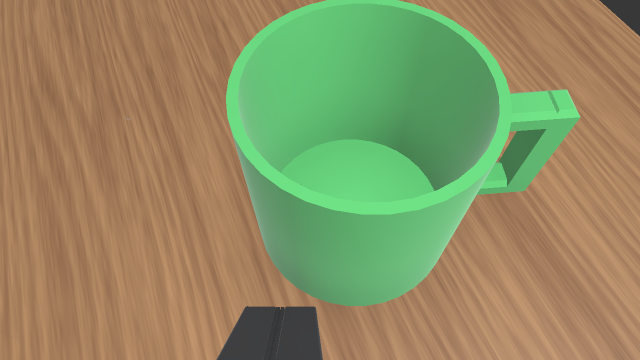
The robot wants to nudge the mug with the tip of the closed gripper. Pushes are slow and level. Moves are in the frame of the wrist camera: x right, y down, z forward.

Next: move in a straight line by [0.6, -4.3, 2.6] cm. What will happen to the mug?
It slides, and turns clockwise by about 10° (seen from above).
